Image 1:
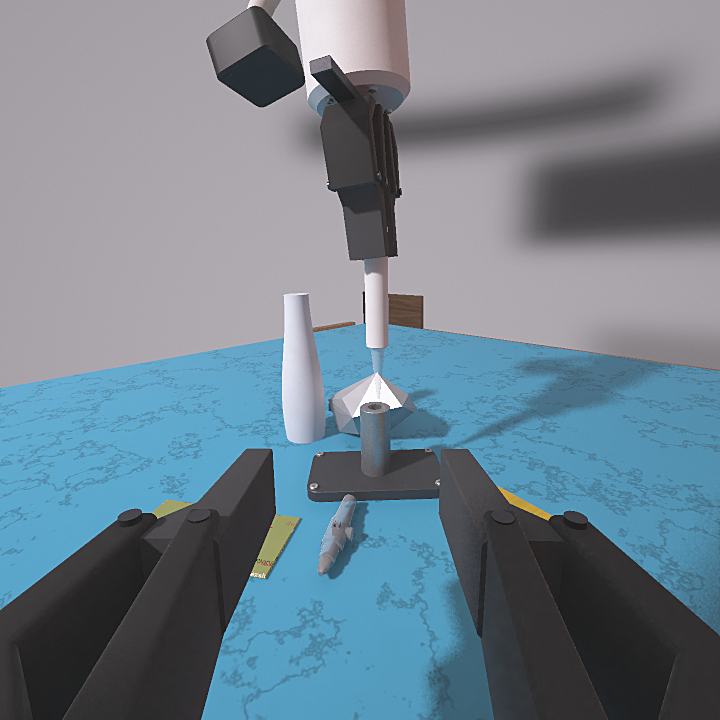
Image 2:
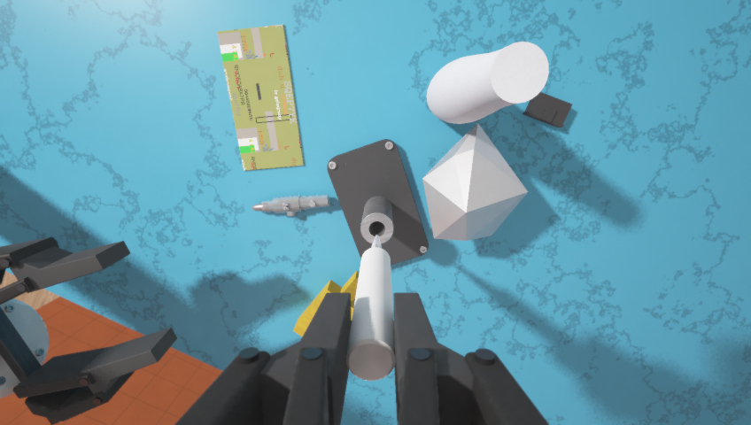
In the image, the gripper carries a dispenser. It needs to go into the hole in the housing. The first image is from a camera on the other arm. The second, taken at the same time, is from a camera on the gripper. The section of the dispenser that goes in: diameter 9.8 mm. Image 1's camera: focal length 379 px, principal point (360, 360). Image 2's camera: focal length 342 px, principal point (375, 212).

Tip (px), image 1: (378, 398)
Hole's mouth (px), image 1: (374, 406)
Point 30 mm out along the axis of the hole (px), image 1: (374, 366)
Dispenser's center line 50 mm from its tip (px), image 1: (377, 329)
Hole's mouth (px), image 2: (377, 229)
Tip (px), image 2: (377, 236)
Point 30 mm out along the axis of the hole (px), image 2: (376, 245)
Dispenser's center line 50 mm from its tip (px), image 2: (375, 270)
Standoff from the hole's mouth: 6.5 mm
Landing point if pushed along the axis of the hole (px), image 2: (377, 233)
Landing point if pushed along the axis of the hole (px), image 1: (378, 407)
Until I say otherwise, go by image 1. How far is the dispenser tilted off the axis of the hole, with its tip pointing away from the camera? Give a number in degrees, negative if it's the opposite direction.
0
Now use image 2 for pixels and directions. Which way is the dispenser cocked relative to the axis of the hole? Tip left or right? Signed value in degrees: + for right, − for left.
0
